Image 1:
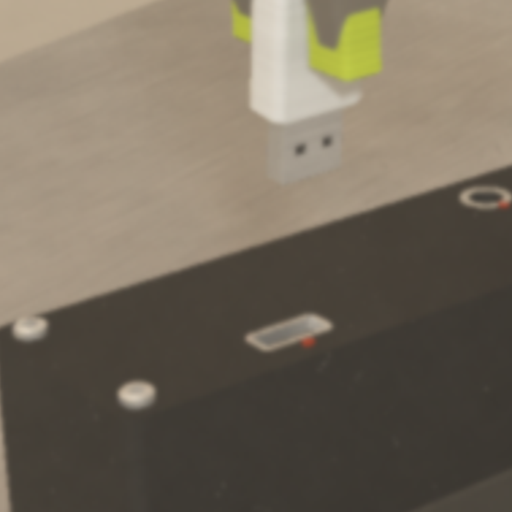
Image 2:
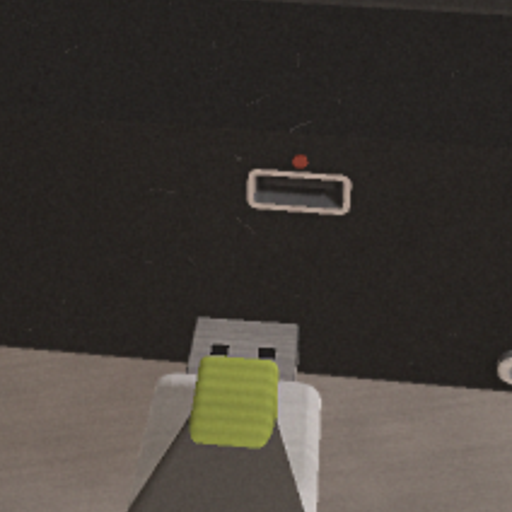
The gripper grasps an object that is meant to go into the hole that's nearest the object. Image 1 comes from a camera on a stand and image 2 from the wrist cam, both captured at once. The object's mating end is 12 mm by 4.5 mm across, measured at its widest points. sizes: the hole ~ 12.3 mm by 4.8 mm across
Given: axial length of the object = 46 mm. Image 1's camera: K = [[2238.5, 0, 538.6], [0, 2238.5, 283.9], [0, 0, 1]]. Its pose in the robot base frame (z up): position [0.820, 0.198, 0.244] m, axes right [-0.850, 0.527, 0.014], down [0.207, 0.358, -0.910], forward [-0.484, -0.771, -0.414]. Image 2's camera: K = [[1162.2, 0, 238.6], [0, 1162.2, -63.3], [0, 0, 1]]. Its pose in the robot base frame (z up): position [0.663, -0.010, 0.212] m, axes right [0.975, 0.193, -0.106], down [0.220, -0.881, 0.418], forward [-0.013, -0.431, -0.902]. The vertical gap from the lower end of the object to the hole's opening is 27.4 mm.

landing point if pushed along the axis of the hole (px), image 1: (309, 324)
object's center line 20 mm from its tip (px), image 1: (307, 59)
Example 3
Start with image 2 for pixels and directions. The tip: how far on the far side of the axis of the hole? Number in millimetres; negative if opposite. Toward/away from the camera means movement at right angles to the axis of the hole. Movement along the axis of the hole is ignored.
+0.6
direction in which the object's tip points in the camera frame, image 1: [-0.08, 0.87, 0.49]
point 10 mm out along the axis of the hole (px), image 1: (287, 277)
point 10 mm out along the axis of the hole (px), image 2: (294, 239)
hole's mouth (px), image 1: (289, 332)
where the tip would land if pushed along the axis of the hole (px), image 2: (267, 191)
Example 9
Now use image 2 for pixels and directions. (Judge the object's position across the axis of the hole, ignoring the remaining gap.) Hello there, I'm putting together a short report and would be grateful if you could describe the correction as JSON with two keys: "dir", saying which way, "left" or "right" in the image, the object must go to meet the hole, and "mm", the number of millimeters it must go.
{"dir": "right", "mm": 4.3}
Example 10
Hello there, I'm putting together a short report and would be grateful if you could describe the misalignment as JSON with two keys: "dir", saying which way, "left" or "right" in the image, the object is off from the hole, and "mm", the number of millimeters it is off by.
{"dir": "left", "mm": 4.3}
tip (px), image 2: (247, 335)
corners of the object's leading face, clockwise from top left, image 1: (265, 176), (324, 157), (341, 168), (282, 186)
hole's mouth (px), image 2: (298, 191)
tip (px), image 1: (304, 172)
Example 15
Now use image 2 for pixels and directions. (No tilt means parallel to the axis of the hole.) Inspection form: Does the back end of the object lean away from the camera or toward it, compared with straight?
The back end leans 6° toward the camera.
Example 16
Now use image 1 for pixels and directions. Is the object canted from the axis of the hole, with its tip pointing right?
no
